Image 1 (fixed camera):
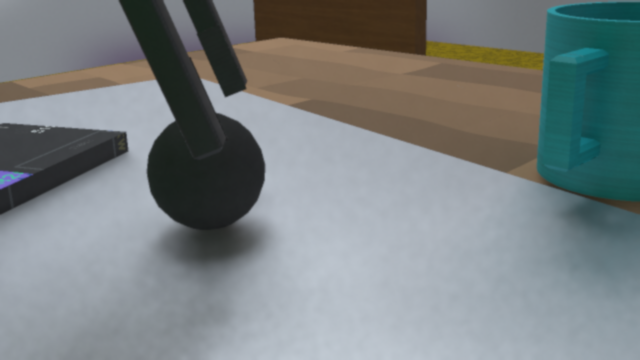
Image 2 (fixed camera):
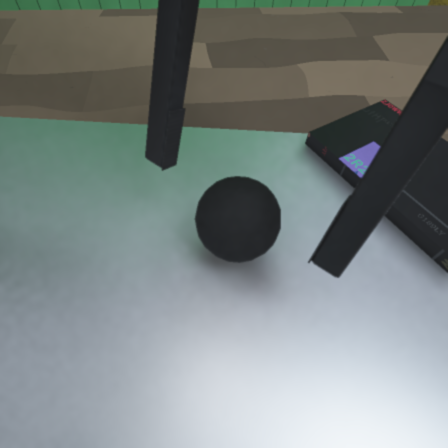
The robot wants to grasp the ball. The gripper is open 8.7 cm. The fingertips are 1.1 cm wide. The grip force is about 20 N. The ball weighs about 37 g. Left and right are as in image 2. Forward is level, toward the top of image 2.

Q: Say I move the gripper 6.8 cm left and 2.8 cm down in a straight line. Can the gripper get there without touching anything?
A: Yes
